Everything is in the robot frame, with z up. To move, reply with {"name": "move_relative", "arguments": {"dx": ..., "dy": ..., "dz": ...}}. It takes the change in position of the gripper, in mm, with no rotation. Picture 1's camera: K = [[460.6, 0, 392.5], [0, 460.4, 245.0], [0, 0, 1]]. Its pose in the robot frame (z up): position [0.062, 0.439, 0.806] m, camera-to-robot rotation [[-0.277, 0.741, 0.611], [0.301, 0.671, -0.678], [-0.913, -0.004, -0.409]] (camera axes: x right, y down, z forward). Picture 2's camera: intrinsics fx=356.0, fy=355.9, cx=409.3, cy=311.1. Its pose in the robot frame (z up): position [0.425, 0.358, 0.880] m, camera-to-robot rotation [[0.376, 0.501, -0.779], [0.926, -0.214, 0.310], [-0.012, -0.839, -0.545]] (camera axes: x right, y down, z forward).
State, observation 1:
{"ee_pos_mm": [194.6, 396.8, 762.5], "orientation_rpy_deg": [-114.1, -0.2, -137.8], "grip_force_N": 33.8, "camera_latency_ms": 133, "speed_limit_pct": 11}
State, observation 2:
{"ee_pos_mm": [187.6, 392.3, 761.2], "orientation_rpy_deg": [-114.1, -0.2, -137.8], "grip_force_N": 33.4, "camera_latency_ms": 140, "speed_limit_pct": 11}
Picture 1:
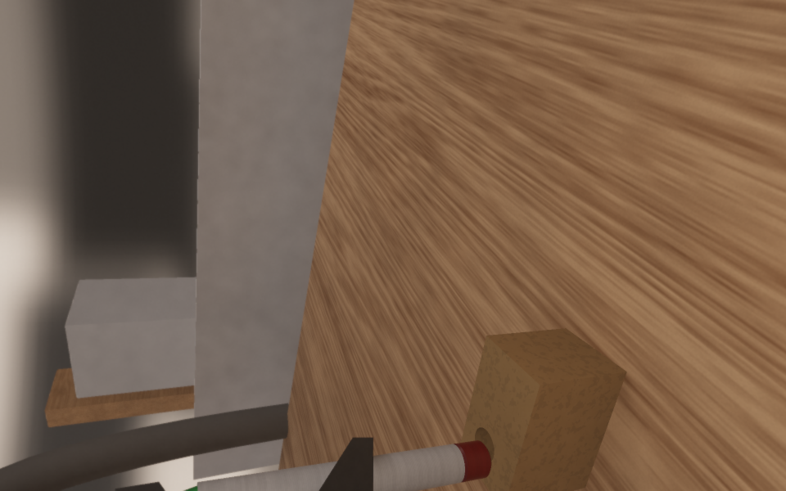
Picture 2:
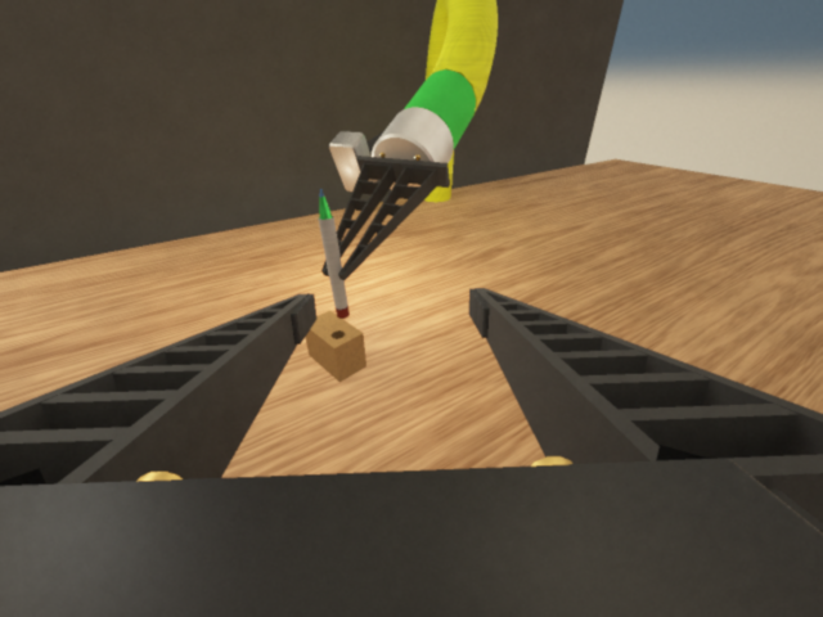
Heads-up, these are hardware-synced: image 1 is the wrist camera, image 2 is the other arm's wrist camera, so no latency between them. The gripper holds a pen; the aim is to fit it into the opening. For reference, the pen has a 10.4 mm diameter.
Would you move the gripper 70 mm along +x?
{"name": "move_relative", "arguments": {"dx": 70.0, "dy": 0.0, "dz": 0.0}}
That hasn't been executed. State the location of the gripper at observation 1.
[194.6, 396.8, 762.5]
